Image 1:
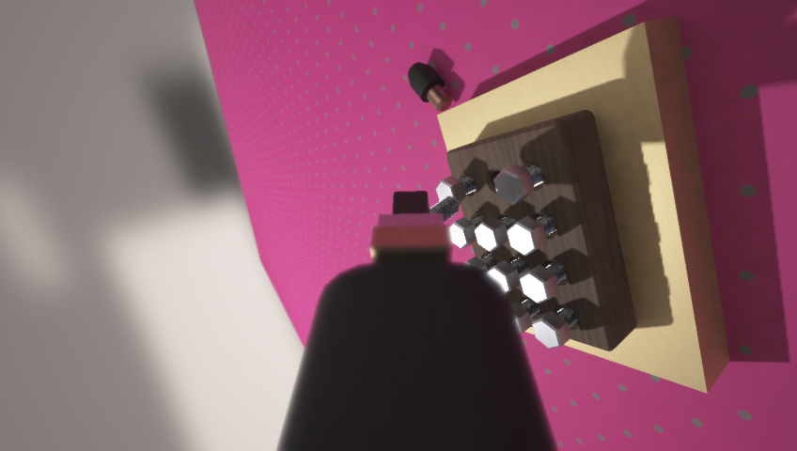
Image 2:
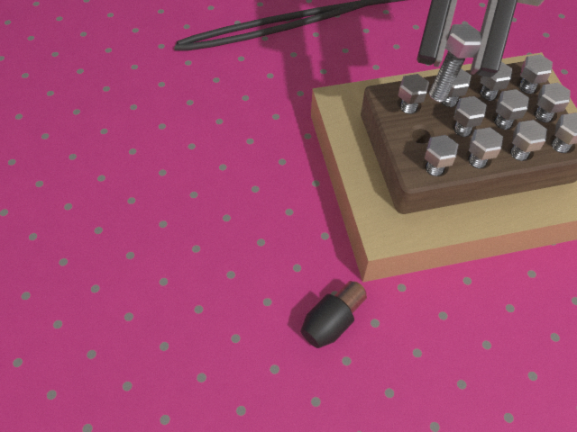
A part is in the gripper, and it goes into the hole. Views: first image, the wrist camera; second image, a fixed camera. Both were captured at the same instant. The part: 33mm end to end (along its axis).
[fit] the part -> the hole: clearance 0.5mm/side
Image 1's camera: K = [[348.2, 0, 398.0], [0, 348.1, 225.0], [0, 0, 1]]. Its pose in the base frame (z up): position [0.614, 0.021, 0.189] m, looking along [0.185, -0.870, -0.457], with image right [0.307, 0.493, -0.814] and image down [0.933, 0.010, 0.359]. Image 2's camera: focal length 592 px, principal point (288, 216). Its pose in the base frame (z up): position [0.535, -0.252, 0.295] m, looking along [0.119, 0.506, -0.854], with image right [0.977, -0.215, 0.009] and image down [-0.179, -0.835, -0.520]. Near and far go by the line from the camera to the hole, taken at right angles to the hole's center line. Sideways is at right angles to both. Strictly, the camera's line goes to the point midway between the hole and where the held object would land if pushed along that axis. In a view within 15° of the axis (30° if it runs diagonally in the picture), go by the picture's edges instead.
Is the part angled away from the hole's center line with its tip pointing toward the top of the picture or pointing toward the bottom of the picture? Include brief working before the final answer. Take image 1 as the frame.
Tip at (452, 203)
10 mm back along its center line: (436, 215)
If it were straight, that would be at (434, 212)
The difference has a component of 4.3 px toward the bottom of the picture
At about 2.53 px/mm, that's 4.3 / 2.53 = 1.7 mm
Its tail end leans asin(1.7 / 10) = 10° that way, so its tip points toward the top of the picture
Answer: Up

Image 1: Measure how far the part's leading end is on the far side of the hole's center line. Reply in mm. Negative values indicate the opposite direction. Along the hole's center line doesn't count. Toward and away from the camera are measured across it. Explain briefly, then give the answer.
Image 1: tip at (452, 203), hole at (496, 181)
Image 2: tip at (437, 95), hole at (422, 134)
Let g be the gap along the axis, d the offset away from image 1's camera, and s the offset downward in image 1
s ≈ 1.4 mm
In image 1 it looks 19.1 mm out along the axis: 0.72 g + 0.7 d = 19.1
In image 2 it looks 17.7 mm out along the axis: 0.66 g - 0.54 d + 0.53 s = 17.7
Solving: g = 26.1 mm, d = 0.5 mm
Answer: 0.5
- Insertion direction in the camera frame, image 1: [0.81, -0.36, 0.46]
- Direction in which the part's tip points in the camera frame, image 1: [0.72, -0.51, 0.47]
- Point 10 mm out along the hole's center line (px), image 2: (426, 120)
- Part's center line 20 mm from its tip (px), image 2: (454, 59)
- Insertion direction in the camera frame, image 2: [-0.01, 0.52, 0.85]
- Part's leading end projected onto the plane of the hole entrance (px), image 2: (425, 134)
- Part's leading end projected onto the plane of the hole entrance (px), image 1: (496, 184)

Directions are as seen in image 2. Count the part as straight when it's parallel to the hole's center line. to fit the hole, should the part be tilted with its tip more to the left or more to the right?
right

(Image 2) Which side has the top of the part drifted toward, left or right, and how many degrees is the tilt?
Right, 6°
